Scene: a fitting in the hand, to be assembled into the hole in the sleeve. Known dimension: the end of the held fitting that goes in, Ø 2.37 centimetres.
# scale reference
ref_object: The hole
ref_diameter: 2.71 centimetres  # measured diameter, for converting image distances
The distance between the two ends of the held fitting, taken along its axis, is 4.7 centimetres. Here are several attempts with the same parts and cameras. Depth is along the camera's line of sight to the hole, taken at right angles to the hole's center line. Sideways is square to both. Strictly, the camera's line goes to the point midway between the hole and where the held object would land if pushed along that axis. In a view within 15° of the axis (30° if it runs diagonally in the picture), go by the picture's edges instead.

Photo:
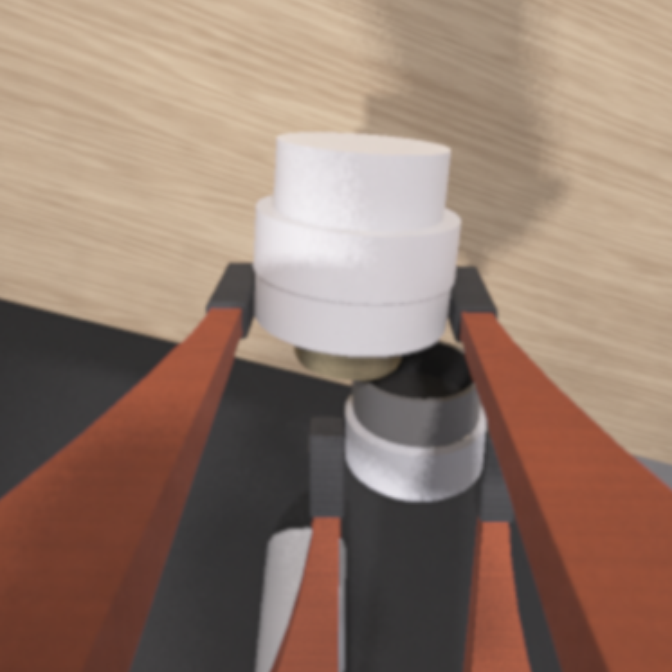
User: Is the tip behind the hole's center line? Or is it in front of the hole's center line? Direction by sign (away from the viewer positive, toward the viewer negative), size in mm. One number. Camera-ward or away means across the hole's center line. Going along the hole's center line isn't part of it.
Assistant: -5.6
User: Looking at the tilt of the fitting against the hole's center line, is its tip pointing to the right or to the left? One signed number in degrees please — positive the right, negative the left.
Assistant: -3
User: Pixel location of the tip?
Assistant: [346, 355]

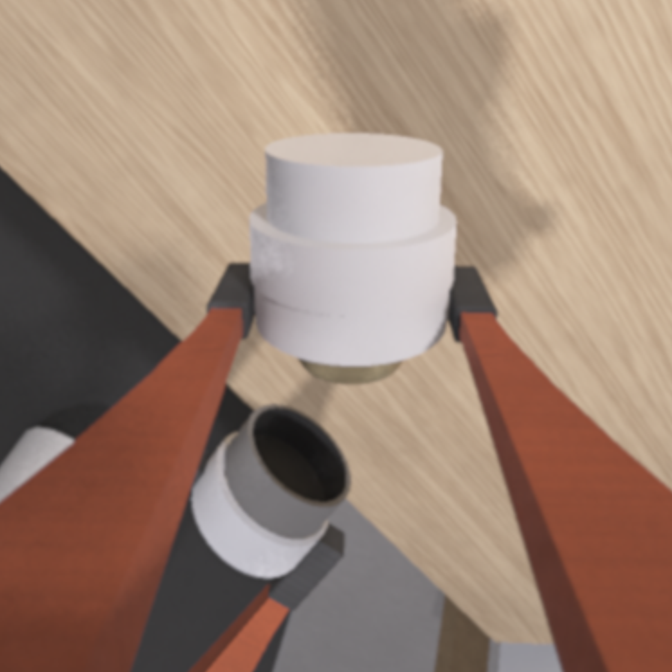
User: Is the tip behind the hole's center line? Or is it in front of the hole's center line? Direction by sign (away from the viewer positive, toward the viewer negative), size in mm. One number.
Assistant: -3.7
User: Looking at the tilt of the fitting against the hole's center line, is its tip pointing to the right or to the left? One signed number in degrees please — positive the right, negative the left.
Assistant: 33
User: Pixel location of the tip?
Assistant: [350, 357]

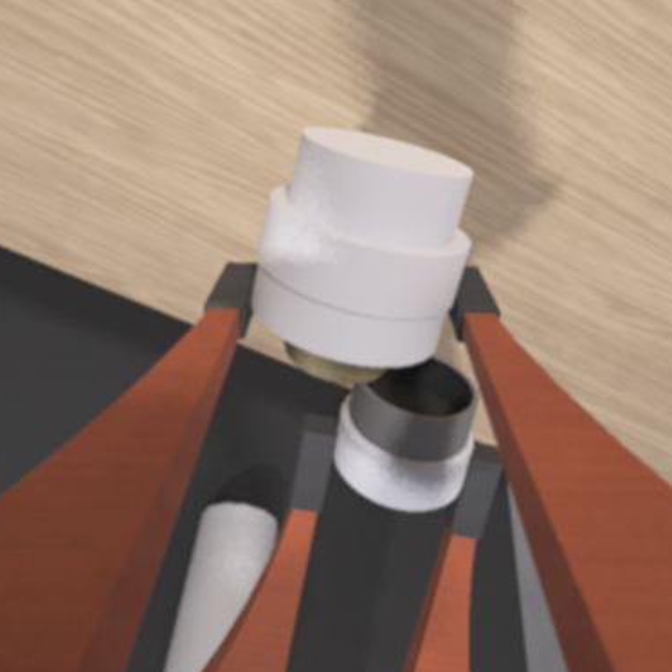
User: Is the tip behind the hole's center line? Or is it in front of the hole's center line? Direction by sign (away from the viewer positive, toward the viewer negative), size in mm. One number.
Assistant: -10.7
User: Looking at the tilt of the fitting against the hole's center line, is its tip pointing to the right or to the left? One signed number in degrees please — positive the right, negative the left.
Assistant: -3
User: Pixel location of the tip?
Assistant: [334, 355]

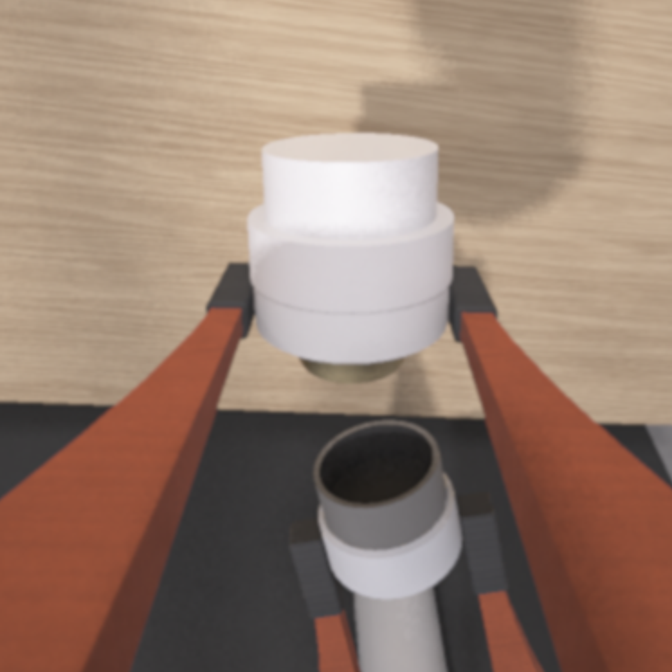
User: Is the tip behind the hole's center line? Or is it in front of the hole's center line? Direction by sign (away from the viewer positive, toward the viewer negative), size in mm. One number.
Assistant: 1.0
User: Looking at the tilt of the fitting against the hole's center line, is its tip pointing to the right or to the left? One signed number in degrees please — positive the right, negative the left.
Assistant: -11
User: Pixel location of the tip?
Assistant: [351, 356]

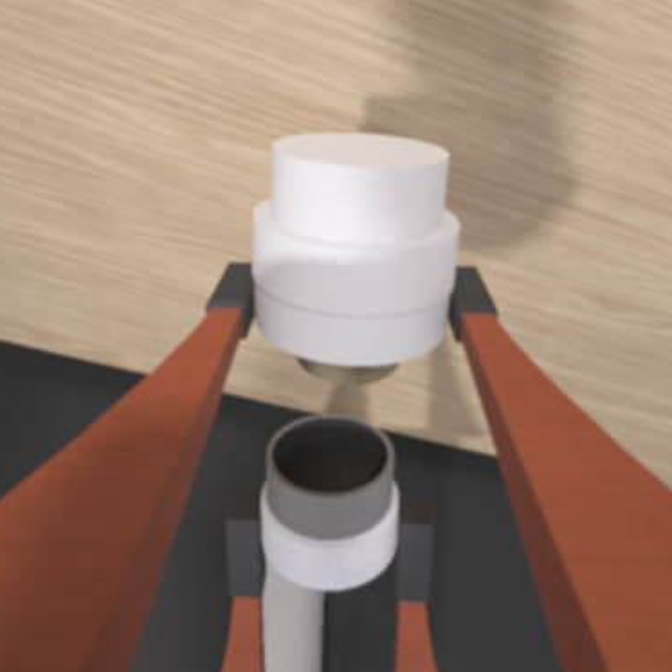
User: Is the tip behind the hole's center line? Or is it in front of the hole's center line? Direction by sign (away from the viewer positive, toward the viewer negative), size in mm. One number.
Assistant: 0.5
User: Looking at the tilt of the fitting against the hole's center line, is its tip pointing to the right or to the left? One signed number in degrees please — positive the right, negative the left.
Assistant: -2
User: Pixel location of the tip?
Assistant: [347, 357]
